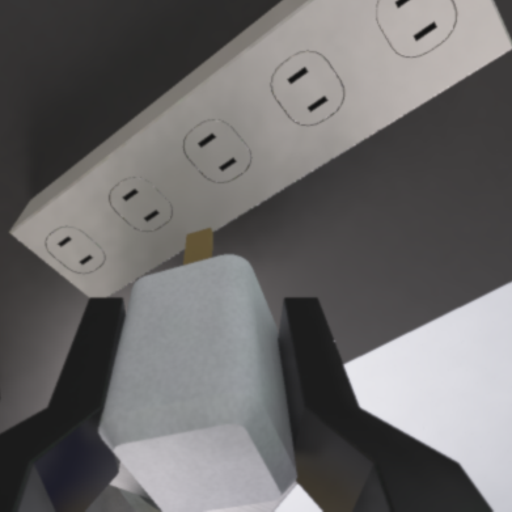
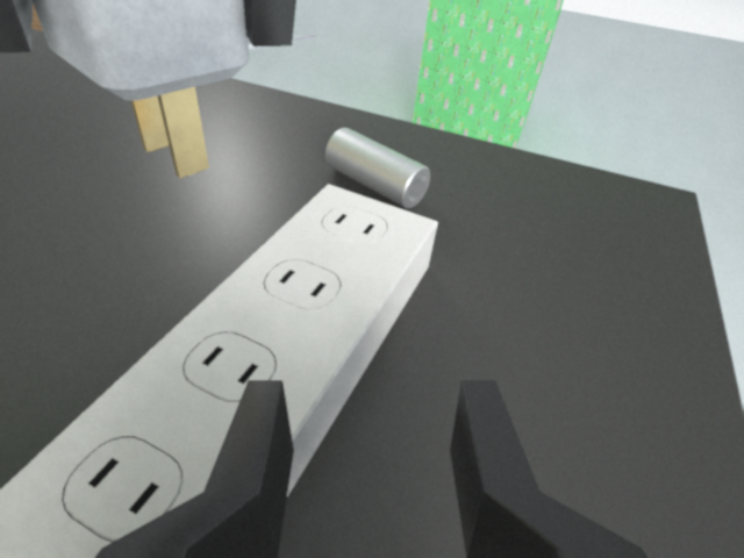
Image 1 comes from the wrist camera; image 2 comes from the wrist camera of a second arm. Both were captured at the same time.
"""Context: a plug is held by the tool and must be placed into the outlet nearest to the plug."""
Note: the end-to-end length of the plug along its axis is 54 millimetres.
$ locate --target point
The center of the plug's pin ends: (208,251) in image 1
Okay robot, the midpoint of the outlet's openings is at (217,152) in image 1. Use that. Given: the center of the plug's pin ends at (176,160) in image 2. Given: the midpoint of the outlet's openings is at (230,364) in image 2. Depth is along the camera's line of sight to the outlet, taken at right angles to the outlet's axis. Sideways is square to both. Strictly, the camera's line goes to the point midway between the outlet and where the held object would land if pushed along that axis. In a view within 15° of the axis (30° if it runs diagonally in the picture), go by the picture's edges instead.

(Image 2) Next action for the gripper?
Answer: Roll the plug 18 degrees counterclockwise, as seen from its back end. Move the plug 1.1 mm right and 4.8 mm towards the camera. Then guide it straight in.

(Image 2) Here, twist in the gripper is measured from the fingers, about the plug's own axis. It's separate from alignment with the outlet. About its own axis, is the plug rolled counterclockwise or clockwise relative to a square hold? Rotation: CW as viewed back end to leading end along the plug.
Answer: Counterclockwise

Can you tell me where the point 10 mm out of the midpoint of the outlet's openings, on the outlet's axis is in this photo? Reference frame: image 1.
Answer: (216,165)

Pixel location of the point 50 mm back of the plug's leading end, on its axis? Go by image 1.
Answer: (201,449)

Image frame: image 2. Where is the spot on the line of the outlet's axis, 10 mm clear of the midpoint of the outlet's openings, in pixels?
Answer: (225,343)

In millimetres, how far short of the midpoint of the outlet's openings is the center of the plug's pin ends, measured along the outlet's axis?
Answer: 64.7 mm

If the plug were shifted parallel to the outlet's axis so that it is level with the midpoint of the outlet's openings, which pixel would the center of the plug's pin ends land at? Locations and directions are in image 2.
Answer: (223,353)

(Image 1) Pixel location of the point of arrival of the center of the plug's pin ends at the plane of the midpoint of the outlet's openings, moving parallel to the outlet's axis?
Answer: (215,140)

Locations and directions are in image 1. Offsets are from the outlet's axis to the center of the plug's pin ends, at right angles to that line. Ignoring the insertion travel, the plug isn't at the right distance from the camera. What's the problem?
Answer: It's too close to the camera.
